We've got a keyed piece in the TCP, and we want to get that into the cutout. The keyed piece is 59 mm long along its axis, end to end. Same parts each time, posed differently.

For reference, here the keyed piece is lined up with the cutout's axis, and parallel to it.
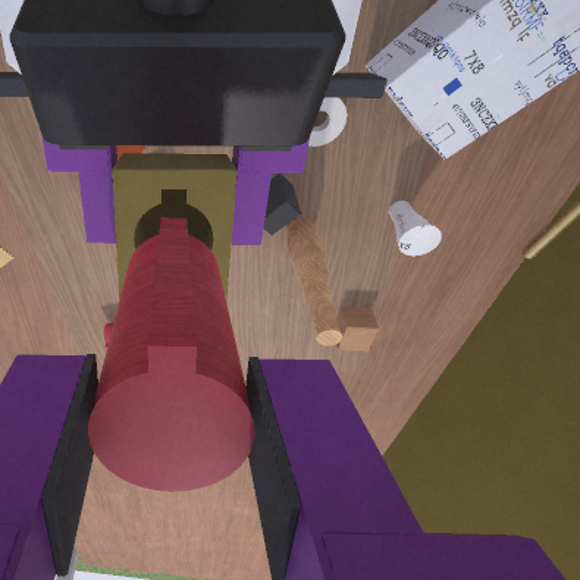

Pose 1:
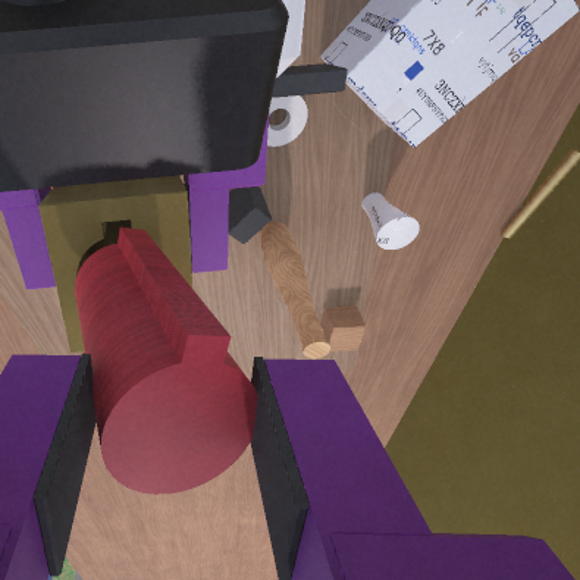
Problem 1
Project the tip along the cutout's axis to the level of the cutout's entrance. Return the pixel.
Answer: (122, 279)

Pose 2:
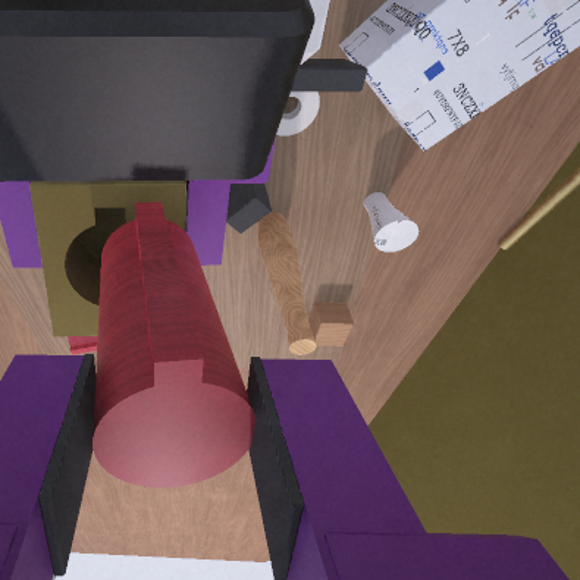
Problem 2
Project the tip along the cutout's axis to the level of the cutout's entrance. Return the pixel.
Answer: (148, 257)

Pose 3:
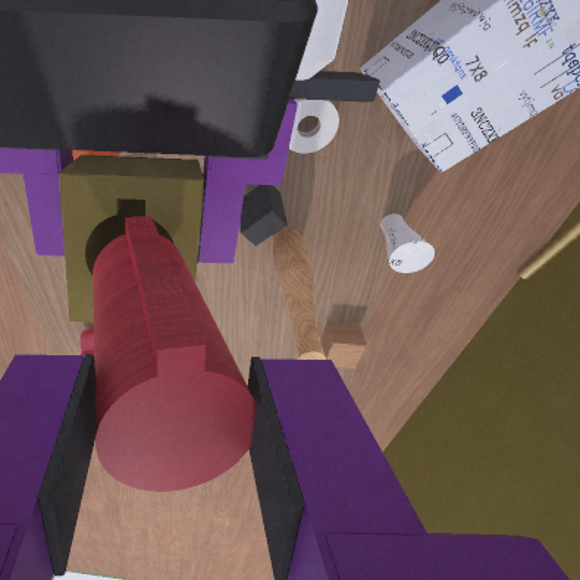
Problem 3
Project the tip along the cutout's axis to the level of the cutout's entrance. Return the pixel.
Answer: (142, 262)

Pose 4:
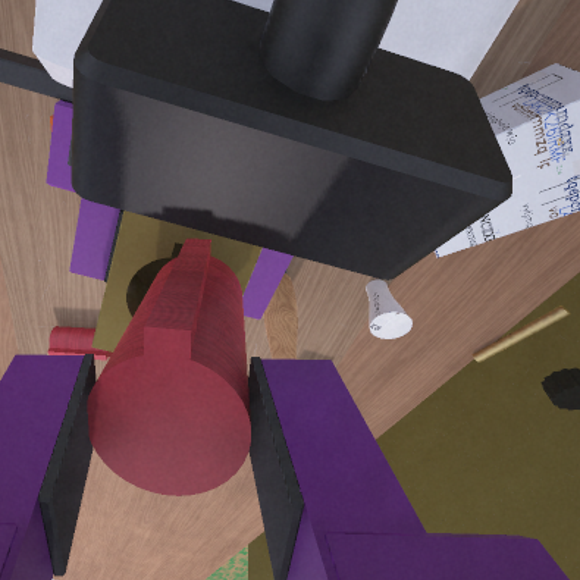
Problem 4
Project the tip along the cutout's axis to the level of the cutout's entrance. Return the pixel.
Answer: (195, 291)

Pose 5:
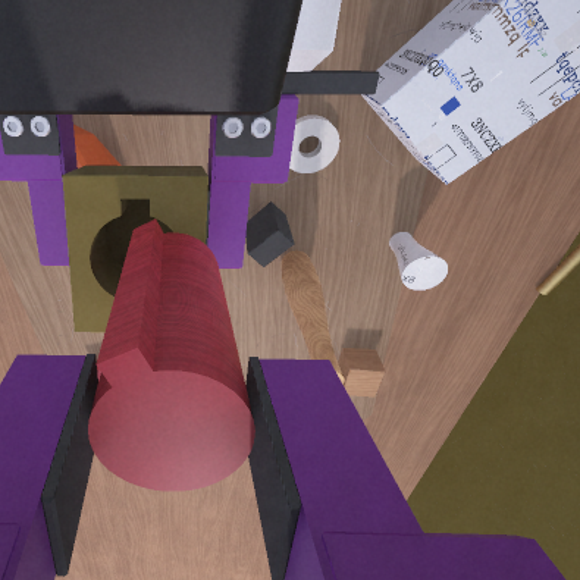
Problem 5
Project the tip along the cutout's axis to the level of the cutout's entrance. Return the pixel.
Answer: (173, 270)

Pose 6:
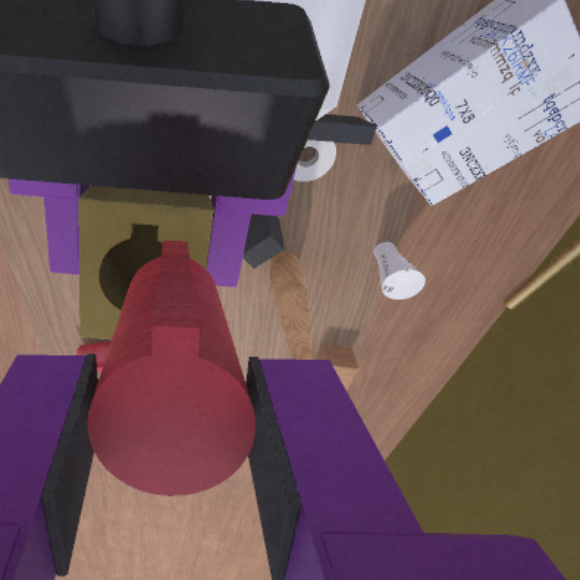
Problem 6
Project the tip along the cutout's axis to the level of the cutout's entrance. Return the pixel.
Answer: (172, 280)

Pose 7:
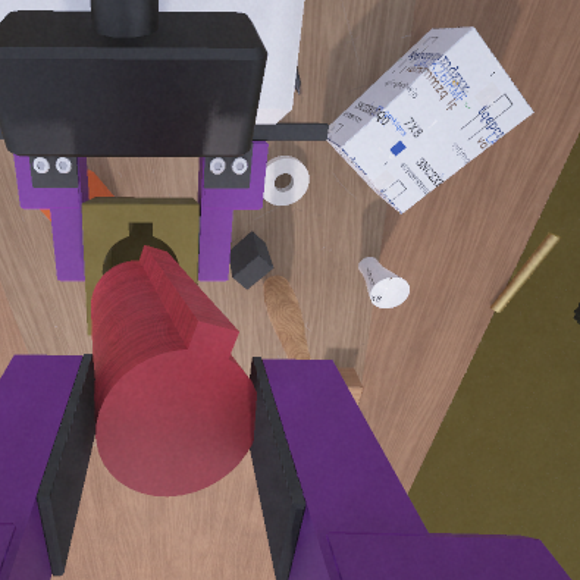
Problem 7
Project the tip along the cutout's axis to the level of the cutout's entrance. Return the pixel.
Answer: (141, 278)
